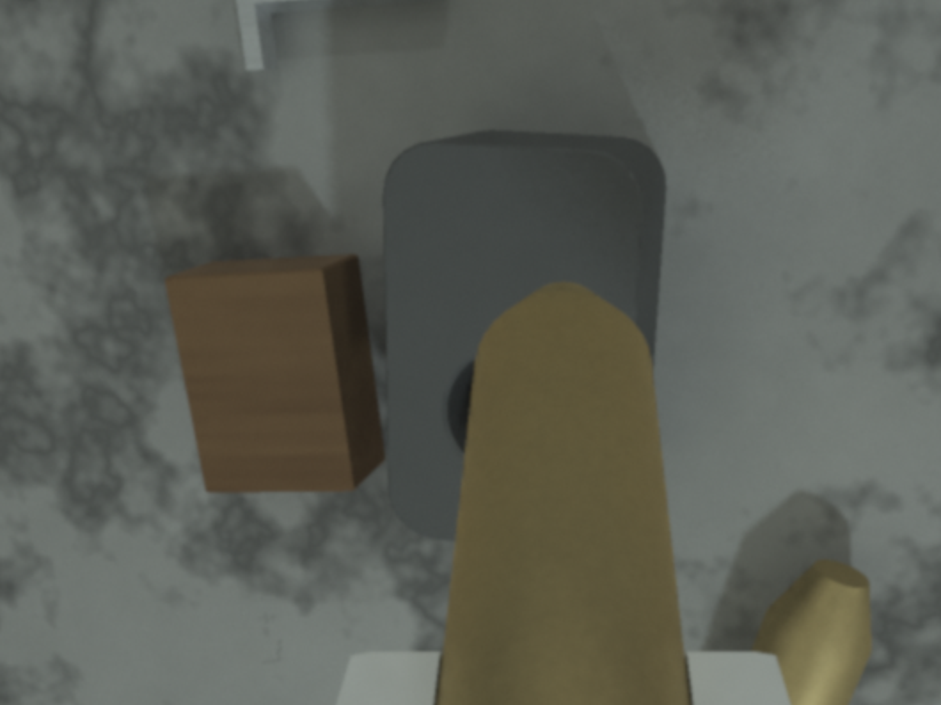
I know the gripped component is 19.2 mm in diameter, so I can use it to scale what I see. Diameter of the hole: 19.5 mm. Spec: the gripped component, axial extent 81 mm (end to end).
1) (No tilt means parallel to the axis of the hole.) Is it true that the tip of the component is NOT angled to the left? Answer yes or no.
no

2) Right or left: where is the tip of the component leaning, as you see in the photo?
left

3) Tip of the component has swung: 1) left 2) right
1

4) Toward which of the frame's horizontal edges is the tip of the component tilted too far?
Toward the top edge

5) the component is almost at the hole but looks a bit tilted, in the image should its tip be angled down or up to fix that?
its tip should be angled down.

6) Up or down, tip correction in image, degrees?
Down 18°

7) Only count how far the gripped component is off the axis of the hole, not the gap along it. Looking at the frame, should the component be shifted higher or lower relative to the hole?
Lower

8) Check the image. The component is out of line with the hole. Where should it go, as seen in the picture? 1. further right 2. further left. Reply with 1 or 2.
2

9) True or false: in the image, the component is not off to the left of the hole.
True
